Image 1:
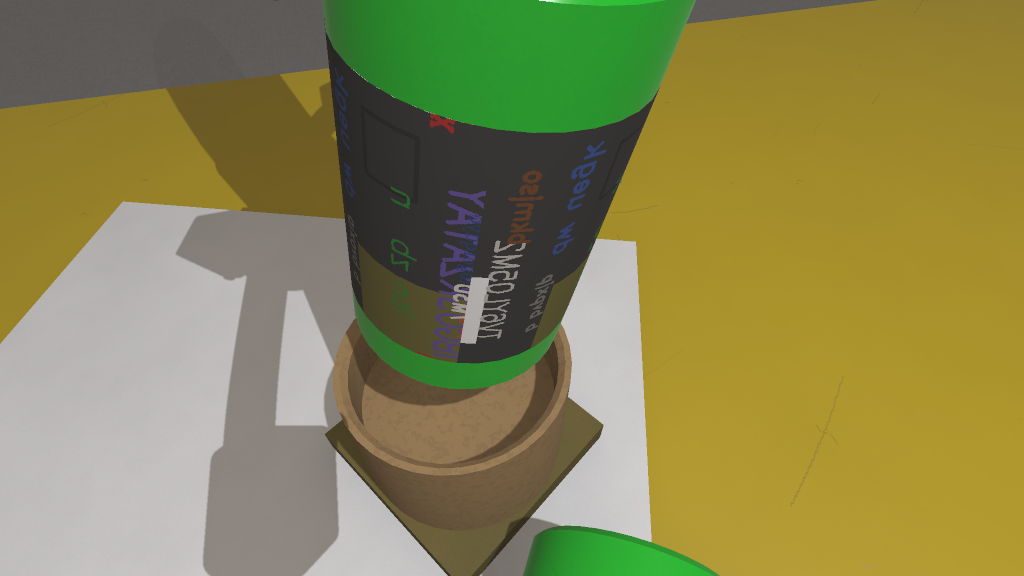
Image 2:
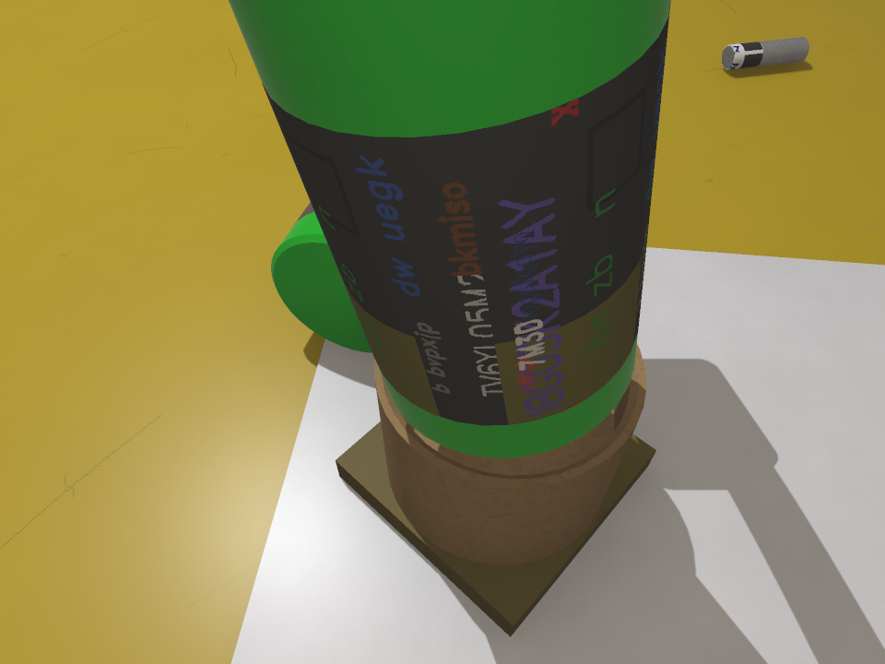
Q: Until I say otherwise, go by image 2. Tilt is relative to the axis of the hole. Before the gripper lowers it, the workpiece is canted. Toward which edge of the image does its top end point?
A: Left

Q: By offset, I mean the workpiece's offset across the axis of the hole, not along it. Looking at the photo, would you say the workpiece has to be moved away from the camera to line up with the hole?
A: Yes

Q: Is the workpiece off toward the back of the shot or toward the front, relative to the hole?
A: Toward the front

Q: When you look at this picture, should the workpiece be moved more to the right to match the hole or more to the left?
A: right

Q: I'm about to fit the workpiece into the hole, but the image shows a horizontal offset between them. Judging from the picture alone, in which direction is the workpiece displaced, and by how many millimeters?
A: Left, 1.0 mm.

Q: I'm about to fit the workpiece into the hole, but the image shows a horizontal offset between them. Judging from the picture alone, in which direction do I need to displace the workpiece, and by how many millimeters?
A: Right, 1.0 mm.
